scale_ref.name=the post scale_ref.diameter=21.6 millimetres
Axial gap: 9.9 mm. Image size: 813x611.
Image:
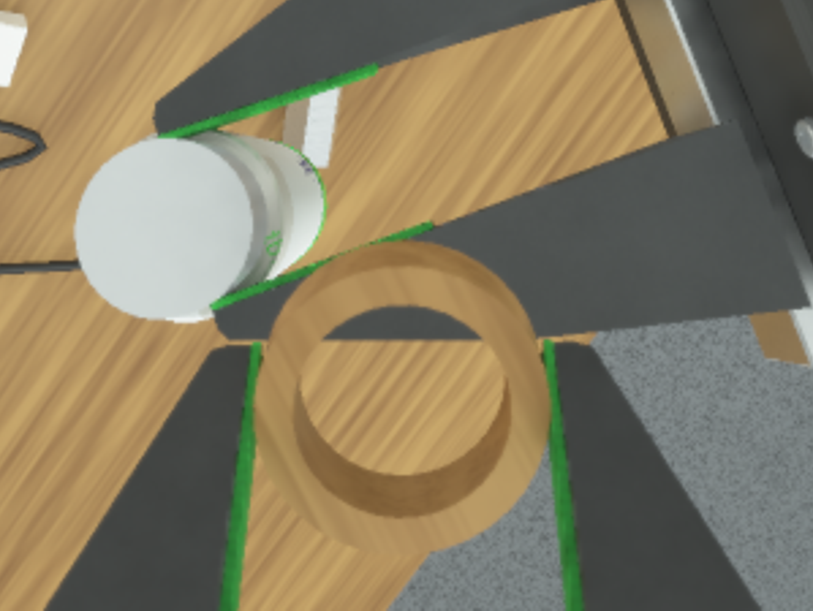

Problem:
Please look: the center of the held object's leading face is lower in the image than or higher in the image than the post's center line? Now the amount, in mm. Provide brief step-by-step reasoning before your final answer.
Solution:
Leading end at [402, 375], post at [164, 227]
Gap along the axis ≈ 9.9 mm
Pushed straight on, it lands at [403, 362]
Its miss has a component of 135.1 px toward the bottom of the picture
Scale that way ≈ 8.56 px/mm
Offset = 135.1 / 8.56 = 15.8 mm
=> lower, 15.8 mm

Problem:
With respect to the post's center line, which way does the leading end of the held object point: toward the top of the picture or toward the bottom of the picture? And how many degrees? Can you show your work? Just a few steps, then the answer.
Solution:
Leading end at [402, 375]
10 mm back along its center line: [402, 416]
If it were straight, that would be at [402, 391]
The difference has a component of 25.2 px toward the bottom of the picture
At about 10.11 px/mm, that's 25.2 / 10.11 = 2.5 mm
Its rear end leans asin(2.5 / 10) = 14° that way, so its leading end points toward the top of the picture
=> up, 14 degrees
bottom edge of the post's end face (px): [160, 319]
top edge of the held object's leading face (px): [403, 239]
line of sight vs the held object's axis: 23 degrees
